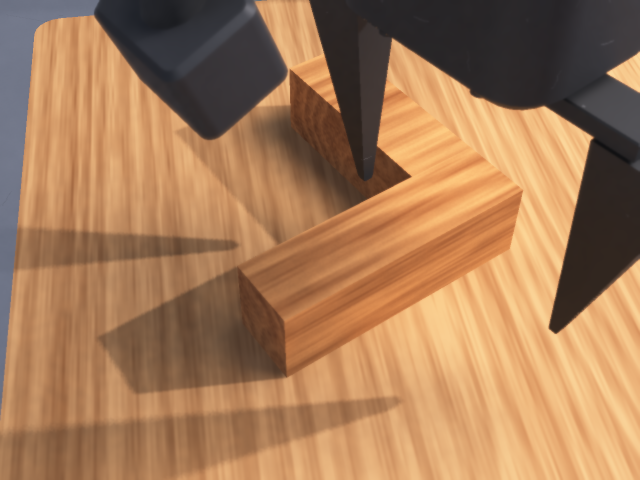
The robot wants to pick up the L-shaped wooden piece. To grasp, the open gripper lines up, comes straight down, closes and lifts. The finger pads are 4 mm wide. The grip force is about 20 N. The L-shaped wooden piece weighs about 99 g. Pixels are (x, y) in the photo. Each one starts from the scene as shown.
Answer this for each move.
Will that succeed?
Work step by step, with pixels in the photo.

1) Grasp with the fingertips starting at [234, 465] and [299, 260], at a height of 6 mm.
Way in: clear.
The fingers overlap it by 25 mm from their tips.
They meet a corner or a slope.
That's too steep for friction to hold.
Answer: No

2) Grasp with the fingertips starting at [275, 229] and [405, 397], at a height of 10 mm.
Way in: clear.
The fingers overlap it by 21 mm from their tips.
Width at the pads: 29 mm
Once gripped, the pads press on it about 10° from head-on.
Weight: about 99 g
Center of mass: [378, 200], 48 mm horizontally from the middle of where it's gripped
The pads can hold that.
Answer: Yes

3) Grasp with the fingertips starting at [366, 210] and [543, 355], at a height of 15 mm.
Way in: clear.
The fingers overlap it by 16 mm from their tips.
Width at the pads: 28 mm
Once gripped, the pads press on it about 5° from head-on.
Weight: about 99 g
Center of mass: [378, 200], 24 mm horizontally from the middle of where it's gripped
The pads can hold that.
Answer: Yes

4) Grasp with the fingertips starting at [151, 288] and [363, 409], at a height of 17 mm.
Way in: clear.
Between the pads: nothing. They close 3 mm to the side of it.
Answer: No

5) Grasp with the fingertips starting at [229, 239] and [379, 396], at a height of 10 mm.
Way in: clear.
The fingers overlap it by 22 mm from their tips.
Width at the pads: 28 mm
Once gripped, the pads press on it head-on.
Weight: about 99 g
Center of mass: [378, 200], 58 mm horizontally from the middle of where it's gripped
The pads can hold that.
Answer: Yes

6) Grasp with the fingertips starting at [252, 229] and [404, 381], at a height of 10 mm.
Way in: clear.
The fingers overlap it by 22 mm from their tips.
Width at the pads: 28 mm
Once gripped, the pads press on it head-on.
Weight: about 99 g
Center of mass: [378, 200], 50 mm horizontally from the middle of where it's gripped
The pads can hold that.
Answer: Yes
